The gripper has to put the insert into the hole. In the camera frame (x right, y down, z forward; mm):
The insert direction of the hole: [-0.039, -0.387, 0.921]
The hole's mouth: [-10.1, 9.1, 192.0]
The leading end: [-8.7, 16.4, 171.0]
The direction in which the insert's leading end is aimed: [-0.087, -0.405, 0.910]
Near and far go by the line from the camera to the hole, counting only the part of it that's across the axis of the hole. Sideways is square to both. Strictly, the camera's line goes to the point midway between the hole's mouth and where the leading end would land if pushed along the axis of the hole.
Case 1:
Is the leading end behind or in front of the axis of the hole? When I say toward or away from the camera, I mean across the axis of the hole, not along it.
In front
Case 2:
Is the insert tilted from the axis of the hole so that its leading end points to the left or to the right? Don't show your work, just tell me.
Left
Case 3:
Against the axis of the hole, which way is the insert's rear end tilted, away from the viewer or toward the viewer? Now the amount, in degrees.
Away, 1°
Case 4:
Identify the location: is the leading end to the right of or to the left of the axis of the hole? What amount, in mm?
0 mm
